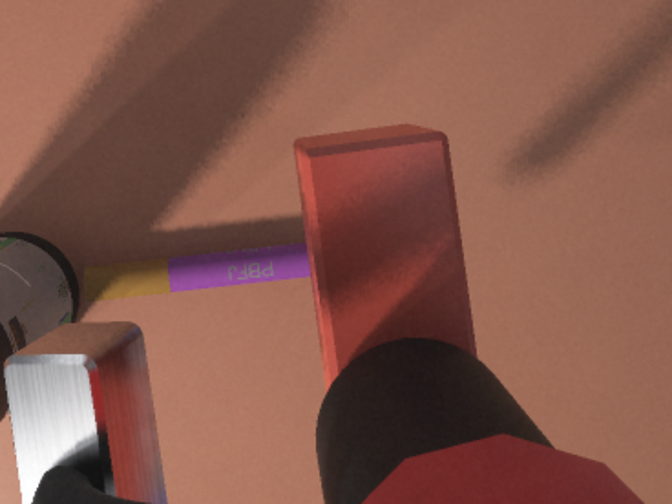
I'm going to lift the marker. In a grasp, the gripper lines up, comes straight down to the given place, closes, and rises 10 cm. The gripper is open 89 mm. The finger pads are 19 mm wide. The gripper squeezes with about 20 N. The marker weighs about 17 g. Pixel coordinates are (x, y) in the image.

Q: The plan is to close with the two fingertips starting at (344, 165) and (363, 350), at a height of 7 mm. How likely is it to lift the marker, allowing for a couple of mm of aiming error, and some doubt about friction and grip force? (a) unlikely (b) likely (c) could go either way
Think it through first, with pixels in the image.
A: Way in: clear.
The fingers overlap it by 9 mm from their tips.
Width at the pads: 15 mm
Once gripped, the pads press on it head-on.
Weight: about 17 g
Center of mass: (232, 268), 58 mm horizontally from the middle of where it's gripped
The pads can hold that.
Answer: b
